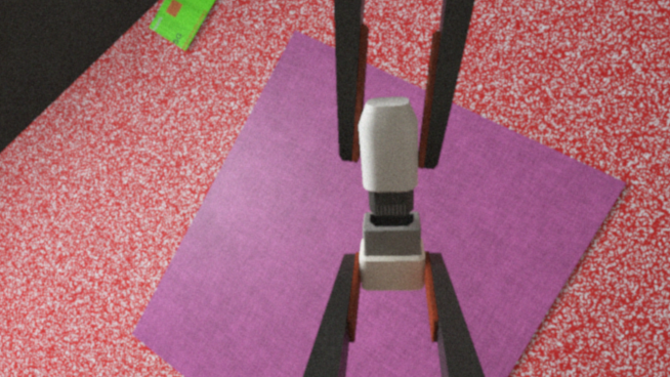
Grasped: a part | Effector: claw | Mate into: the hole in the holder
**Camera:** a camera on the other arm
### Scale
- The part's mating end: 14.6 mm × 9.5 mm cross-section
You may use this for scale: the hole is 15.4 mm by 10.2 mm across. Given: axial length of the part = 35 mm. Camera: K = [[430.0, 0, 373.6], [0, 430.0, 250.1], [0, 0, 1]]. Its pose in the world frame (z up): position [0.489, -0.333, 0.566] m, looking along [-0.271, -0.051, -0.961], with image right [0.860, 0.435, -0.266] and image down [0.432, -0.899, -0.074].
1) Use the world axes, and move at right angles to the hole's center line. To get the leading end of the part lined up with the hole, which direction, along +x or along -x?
-x
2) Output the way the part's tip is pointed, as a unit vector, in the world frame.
[0.24, -0.74, -0.63]
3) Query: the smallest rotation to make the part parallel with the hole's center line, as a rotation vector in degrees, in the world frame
[-5, -2, 0]
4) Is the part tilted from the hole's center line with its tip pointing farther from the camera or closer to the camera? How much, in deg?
Farther, 5.8°
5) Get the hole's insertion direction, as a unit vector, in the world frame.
[0.27, -0.79, -0.55]
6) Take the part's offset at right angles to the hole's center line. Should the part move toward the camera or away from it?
away
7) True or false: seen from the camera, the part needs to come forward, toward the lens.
False
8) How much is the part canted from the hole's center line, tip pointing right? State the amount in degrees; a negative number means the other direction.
1.1
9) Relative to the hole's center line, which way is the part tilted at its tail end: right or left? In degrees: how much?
Left, 1.1°
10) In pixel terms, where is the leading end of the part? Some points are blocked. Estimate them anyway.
[391, 208]
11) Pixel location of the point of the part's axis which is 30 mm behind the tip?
[388, 118]
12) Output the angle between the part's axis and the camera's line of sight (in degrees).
60.1°
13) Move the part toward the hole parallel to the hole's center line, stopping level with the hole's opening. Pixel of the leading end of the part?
[391, 223]
